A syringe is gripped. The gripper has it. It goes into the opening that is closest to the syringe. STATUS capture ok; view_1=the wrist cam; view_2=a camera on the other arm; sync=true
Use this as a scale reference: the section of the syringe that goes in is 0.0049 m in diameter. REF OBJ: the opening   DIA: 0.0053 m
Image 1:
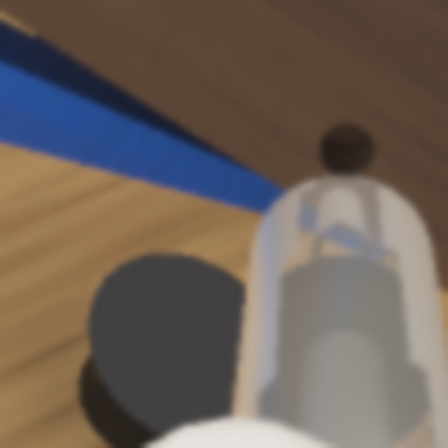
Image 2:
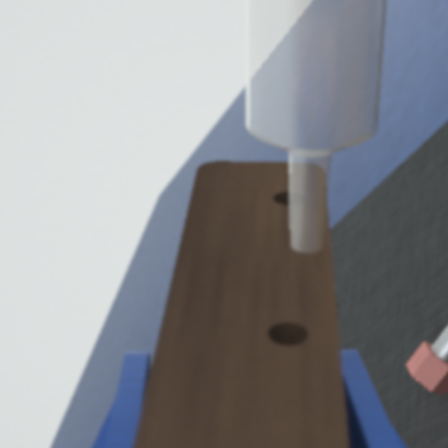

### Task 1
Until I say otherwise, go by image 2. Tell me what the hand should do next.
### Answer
Move the syringe 2 mm left and 1 mm toward the camera. Then guide it straight in.
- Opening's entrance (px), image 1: (346, 150)
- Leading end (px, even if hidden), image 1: (340, 209)
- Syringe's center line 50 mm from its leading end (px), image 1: (345, 422)
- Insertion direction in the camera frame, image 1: [0.01, -0.27, 0.96]
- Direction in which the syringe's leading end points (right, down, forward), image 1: [0.01, -0.27, 0.96]
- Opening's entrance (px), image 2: (288, 333)
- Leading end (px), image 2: (307, 244)
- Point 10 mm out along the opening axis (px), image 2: (289, 267)
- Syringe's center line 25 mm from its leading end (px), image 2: (314, 46)
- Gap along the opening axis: 13 mm
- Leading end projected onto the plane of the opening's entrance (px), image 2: (303, 332)
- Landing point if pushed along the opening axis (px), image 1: (339, 170)
